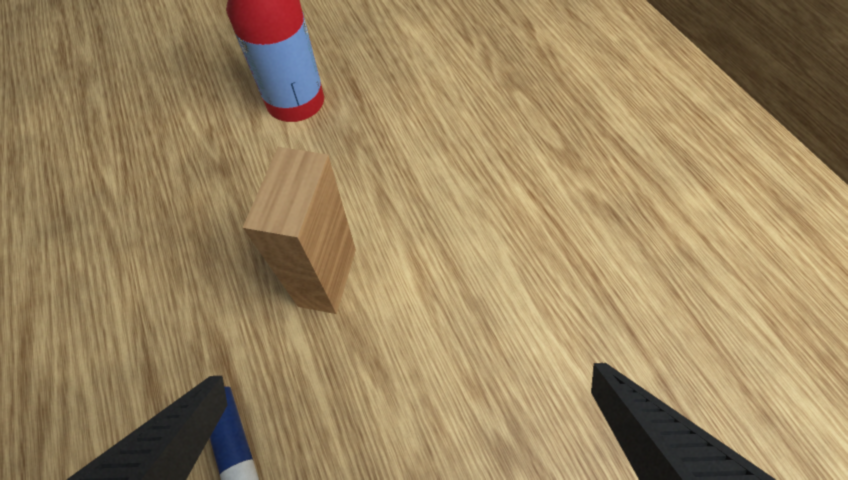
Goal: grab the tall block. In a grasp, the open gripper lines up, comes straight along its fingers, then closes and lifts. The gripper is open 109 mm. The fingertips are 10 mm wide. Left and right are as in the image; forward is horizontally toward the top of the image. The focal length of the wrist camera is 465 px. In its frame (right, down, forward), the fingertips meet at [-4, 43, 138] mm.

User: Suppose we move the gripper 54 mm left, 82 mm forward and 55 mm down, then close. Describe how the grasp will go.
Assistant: It's held firmly, and lifts cleanly.

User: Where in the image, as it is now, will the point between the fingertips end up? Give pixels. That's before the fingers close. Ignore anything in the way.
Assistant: [303, 232]

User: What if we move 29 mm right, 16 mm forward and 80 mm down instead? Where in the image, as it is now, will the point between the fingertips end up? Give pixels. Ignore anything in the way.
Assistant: [477, 383]

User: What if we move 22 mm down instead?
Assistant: [411, 397]
